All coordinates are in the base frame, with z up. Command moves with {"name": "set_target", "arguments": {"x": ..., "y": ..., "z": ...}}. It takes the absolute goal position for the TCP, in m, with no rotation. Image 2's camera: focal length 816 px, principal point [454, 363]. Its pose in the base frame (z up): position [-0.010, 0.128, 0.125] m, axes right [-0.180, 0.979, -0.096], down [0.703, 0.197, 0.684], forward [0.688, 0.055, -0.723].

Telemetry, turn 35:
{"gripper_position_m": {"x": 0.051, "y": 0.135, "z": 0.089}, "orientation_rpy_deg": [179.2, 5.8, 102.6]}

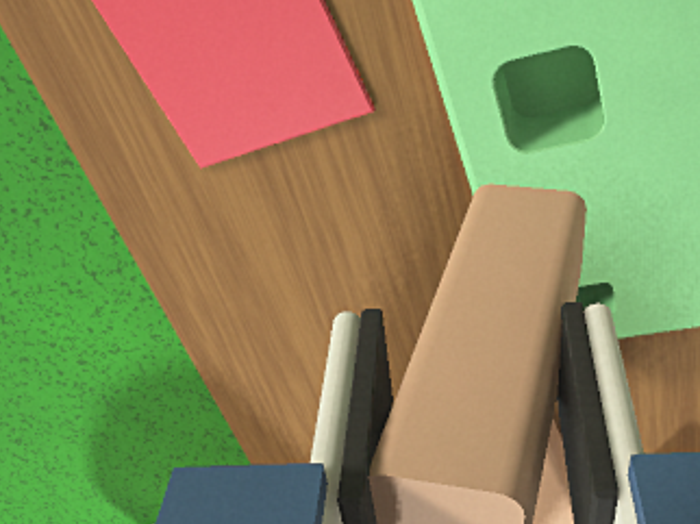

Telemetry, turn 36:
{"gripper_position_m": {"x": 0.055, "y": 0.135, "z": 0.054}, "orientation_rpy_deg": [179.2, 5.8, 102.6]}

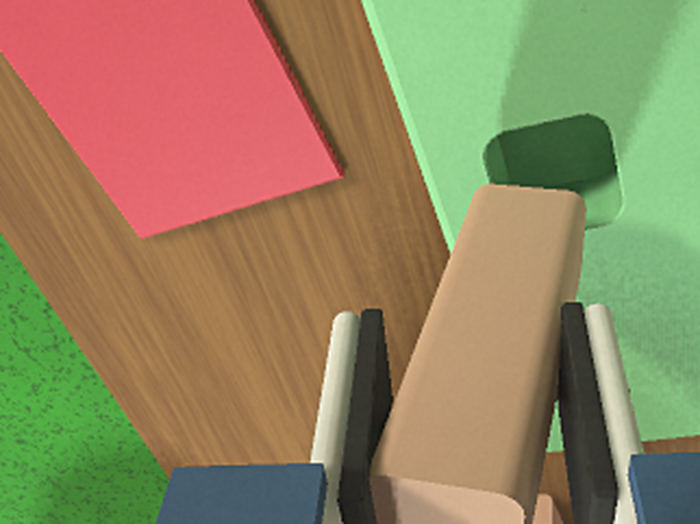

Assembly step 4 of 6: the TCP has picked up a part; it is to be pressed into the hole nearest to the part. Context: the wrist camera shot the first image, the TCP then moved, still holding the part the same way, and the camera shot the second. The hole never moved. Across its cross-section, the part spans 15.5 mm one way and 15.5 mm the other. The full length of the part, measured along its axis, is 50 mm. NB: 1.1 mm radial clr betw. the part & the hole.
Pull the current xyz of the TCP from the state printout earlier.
{"x": 0.055, "y": 0.135, "z": 0.054}

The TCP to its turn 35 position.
{"name": "set_target", "arguments": {"x": 0.051, "y": 0.135, "z": 0.089}}

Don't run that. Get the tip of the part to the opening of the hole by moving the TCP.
{"name": "set_target", "arguments": {"x": 0.050, "y": 0.137, "z": 0.046}}
